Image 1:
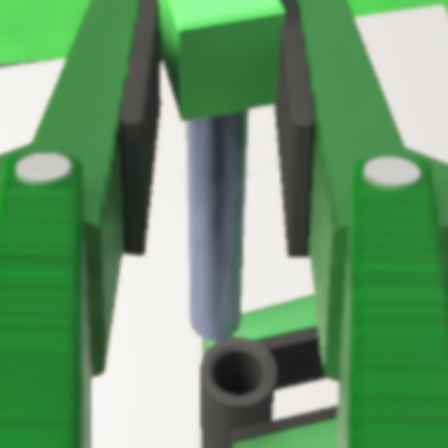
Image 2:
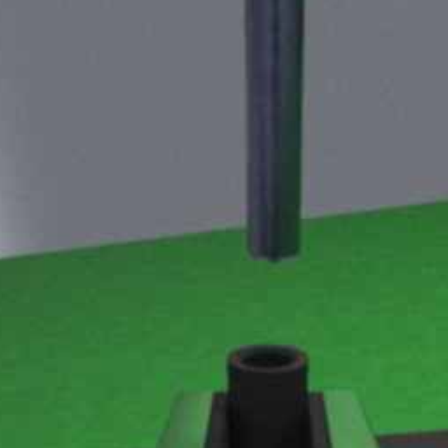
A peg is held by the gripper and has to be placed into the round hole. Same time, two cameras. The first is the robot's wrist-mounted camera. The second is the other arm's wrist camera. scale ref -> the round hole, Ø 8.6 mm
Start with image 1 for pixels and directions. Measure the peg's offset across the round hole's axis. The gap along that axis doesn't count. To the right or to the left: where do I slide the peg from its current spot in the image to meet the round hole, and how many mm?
To the right, 4 mm
